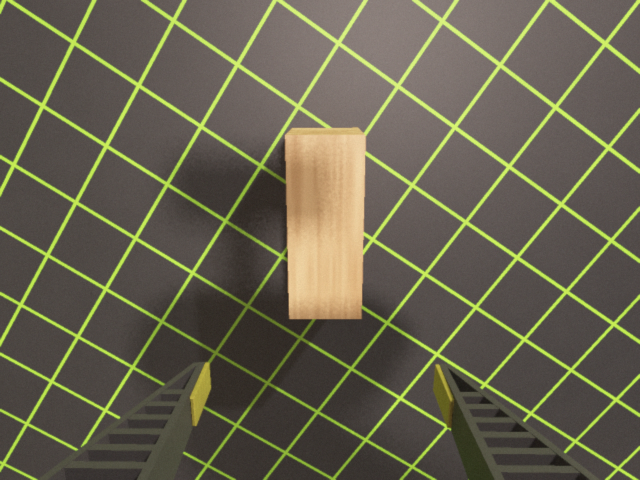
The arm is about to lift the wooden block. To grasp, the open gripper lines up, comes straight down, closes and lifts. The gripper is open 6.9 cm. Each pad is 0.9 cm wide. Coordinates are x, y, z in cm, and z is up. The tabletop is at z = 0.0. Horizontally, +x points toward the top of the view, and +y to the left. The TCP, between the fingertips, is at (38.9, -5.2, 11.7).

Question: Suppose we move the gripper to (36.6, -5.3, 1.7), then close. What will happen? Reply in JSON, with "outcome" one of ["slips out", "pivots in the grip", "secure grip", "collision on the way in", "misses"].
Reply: {"outcome": "misses"}
